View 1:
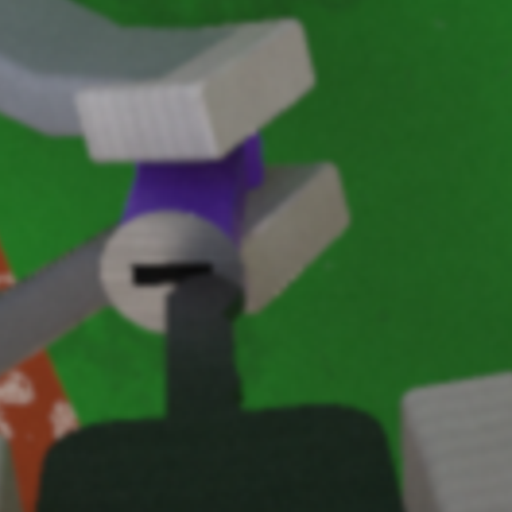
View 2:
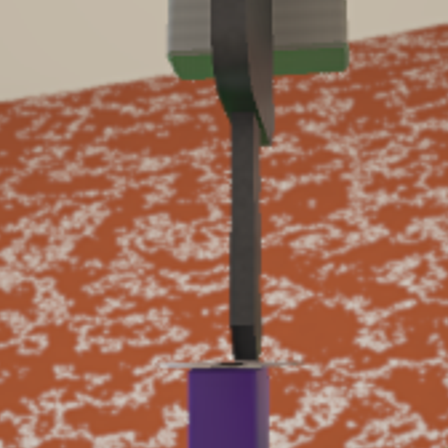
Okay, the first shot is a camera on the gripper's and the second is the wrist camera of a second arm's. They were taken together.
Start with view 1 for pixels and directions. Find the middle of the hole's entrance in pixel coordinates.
[172, 273]

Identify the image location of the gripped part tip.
[206, 284]

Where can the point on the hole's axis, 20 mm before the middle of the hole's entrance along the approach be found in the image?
[144, 395]

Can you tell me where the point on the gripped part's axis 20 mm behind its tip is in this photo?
[212, 406]

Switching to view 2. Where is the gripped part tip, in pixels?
[246, 360]

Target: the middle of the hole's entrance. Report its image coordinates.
[230, 364]

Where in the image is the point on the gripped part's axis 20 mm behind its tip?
[246, 153]

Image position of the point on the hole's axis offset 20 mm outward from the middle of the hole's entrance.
[226, 145]

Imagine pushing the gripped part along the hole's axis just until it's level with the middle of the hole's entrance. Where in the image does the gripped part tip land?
[246, 363]

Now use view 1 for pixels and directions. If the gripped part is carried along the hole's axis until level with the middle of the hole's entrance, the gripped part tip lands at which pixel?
[206, 283]

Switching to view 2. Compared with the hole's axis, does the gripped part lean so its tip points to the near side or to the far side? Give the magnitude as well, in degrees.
6° to the near side

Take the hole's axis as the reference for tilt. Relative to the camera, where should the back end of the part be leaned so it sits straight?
Toward the camera

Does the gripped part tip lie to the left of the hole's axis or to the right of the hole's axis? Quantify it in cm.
0.1 cm right

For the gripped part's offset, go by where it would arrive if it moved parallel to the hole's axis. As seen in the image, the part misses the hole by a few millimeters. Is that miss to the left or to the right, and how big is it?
To the right, 1 mm

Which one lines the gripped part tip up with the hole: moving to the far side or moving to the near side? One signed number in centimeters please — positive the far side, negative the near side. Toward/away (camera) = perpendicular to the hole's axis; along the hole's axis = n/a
-0.3

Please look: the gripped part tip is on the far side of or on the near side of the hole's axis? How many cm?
0.3 cm to the far side

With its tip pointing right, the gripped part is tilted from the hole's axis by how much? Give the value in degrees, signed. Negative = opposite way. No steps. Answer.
-1
